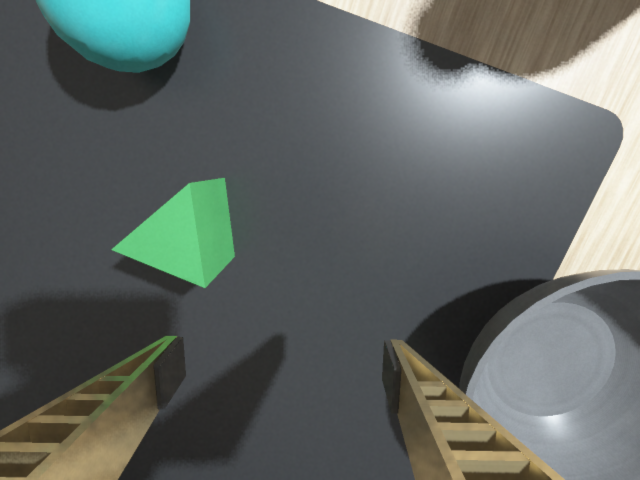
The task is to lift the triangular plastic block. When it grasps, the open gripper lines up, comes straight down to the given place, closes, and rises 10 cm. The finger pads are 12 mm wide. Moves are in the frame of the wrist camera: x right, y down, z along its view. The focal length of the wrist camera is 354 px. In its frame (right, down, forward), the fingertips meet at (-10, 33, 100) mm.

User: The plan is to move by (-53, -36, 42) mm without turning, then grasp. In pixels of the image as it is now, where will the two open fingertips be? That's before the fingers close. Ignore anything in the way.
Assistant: (93, 233) and (232, 235)

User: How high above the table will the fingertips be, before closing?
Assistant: 25 mm

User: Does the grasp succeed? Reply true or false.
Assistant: true

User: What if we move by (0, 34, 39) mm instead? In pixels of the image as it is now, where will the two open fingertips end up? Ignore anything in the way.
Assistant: (222, 409) and (365, 412)

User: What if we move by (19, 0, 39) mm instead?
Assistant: (270, 323) and (412, 325)

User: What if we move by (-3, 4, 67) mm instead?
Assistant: (232, 318) and (351, 320)

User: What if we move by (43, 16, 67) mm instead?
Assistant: (329, 344) and (447, 346)

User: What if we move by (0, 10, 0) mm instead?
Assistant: (184, 389) and (381, 393)

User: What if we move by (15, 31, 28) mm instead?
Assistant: (255, 415) and (409, 418)

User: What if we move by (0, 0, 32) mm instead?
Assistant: (218, 327) and (367, 330)

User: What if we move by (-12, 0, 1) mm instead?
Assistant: (143, 355) and (339, 358)
